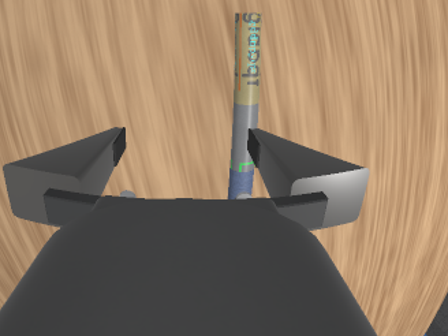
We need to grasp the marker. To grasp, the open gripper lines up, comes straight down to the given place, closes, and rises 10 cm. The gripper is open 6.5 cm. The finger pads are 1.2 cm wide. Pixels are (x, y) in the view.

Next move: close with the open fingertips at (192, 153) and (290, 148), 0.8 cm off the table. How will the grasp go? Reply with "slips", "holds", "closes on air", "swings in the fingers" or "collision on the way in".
holds
